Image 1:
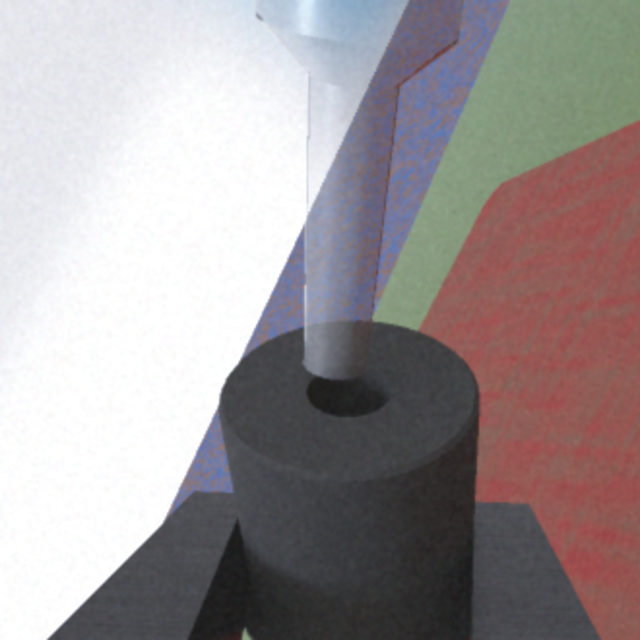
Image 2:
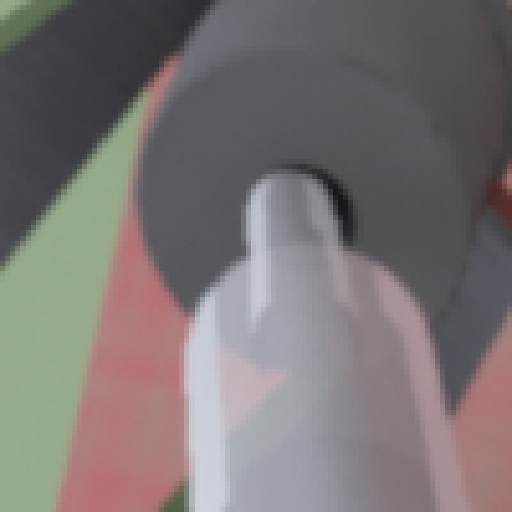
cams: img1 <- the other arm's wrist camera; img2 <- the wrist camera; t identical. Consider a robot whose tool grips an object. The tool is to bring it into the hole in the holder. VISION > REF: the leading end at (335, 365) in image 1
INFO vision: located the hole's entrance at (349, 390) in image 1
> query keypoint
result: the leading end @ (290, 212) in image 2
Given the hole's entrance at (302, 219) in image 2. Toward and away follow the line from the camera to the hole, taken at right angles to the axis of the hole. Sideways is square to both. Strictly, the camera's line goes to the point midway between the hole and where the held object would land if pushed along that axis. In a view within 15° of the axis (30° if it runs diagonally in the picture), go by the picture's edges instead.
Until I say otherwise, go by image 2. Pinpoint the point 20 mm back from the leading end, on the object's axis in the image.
(307, 344)

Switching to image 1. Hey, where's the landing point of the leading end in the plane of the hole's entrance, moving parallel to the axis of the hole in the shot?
(336, 385)

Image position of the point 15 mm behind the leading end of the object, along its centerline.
(348, 160)

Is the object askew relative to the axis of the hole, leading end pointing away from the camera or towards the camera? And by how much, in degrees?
10° towards

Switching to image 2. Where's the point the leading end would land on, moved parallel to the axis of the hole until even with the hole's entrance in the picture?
(294, 200)

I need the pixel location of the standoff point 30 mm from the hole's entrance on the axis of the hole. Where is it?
(212, 462)

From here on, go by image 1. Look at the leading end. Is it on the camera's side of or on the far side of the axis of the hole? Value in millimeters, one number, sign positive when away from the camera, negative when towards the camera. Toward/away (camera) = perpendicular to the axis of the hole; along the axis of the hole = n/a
0.8

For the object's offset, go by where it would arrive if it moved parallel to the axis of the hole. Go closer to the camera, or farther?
Closer.

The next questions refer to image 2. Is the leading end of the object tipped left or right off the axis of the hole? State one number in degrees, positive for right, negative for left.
-9

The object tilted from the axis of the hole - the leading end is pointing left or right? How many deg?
9° left
